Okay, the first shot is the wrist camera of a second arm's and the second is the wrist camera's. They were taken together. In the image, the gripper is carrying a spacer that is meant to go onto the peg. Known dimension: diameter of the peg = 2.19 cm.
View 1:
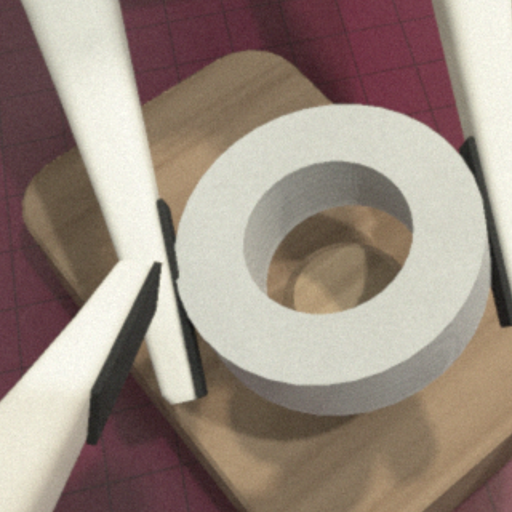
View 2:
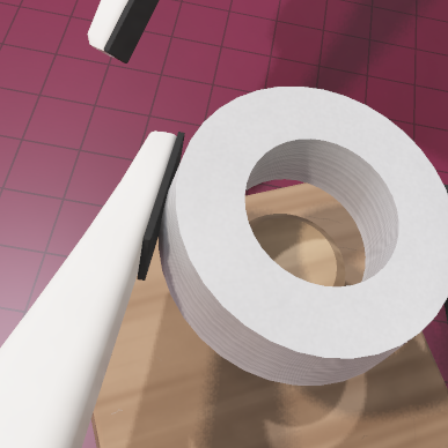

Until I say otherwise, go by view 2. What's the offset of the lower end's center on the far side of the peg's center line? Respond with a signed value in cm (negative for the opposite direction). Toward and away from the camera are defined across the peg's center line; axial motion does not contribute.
0.0
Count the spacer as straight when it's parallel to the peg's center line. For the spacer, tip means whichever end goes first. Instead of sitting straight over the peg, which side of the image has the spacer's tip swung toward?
Left
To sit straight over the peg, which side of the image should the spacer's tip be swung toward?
Right
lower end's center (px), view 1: x=344, y=275
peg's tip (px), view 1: x=348, y=294
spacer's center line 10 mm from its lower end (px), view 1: x=332, y=246
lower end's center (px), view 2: x=295, y=245
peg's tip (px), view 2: x=286, y=263
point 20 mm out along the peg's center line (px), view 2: x=307, y=206
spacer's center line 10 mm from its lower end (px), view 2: x=315, y=219
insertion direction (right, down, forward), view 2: [-0.18, 0.60, 0.78]
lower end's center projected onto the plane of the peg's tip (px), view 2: x=288, y=264
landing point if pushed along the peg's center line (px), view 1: x=346, y=294
